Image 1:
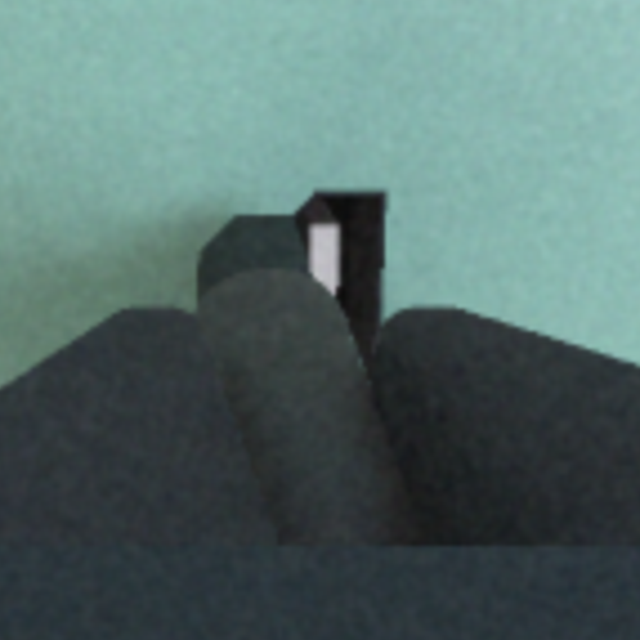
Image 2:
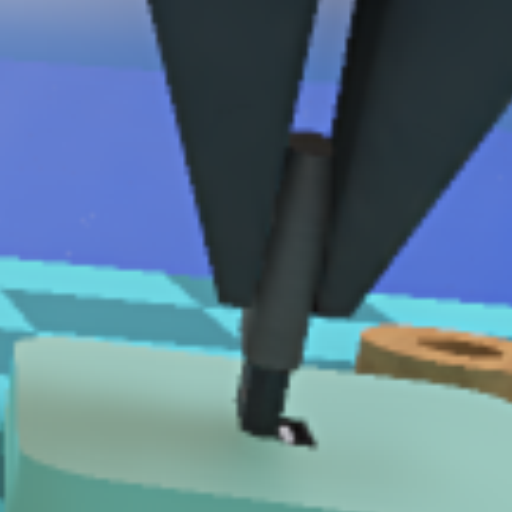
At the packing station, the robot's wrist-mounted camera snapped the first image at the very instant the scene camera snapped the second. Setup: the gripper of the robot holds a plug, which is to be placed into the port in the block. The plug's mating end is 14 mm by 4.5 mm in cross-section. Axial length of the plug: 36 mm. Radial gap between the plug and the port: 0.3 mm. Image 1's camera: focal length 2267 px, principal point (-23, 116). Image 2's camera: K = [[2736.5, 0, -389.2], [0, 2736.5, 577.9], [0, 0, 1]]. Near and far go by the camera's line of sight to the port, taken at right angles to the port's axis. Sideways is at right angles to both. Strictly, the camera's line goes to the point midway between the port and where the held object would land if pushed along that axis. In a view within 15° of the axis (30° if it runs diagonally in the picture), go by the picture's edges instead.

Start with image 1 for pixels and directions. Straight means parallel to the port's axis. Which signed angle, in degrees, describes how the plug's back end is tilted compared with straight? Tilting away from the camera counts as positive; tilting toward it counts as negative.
+7°
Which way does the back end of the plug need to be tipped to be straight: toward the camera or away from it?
The back end needs to be tipped toward the camera.
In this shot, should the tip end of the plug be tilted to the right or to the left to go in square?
It should be tilted to the left.
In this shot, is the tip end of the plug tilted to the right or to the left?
It's tilted to the right.
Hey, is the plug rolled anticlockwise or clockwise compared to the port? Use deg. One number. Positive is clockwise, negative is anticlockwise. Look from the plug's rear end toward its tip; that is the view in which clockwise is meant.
0
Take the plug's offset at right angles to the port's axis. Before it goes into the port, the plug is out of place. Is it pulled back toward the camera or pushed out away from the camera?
Pulled back
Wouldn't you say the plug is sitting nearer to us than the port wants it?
Yes
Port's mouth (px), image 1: (324, 338)
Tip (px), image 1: (239, 342)
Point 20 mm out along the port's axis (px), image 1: (394, 486)
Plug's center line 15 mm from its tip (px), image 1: (277, 491)
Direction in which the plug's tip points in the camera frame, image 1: [0.00, -0.34, 0.94]
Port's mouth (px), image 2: (288, 431)
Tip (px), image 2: (255, 418)
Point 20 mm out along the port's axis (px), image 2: (317, 275)
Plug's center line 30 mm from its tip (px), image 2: (300, 189)
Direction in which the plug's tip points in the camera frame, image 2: [-0.09, 0.90, 0.42]
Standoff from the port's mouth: 1.1 mm
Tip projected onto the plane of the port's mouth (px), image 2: (254, 426)
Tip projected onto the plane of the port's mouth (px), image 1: (237, 335)
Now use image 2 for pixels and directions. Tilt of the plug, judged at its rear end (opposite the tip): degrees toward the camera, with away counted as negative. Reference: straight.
8°
